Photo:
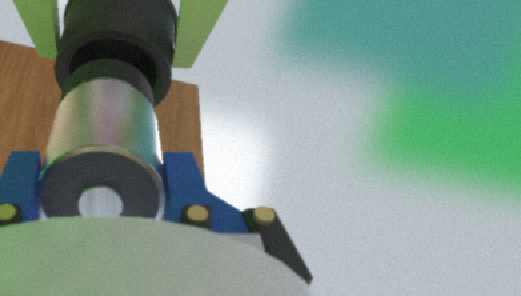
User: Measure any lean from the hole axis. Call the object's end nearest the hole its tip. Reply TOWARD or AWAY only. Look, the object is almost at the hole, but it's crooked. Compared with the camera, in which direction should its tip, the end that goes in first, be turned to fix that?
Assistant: TOWARD
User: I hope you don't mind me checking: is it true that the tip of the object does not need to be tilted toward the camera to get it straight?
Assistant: No
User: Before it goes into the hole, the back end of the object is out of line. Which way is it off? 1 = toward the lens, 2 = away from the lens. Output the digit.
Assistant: 1
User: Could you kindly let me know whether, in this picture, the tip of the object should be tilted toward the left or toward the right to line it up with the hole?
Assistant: The tip should be tilted toward the right.
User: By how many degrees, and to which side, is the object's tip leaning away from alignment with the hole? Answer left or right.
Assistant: 2 degrees, left
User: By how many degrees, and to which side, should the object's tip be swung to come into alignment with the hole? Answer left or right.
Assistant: 2 degrees, right
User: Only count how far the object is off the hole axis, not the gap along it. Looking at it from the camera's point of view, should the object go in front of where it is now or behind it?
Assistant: behind
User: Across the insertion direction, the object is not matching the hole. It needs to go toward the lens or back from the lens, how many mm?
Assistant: Back from the lens, 3.7 mm.
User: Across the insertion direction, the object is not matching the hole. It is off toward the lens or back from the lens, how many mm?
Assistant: Toward the lens, 3.7 mm.
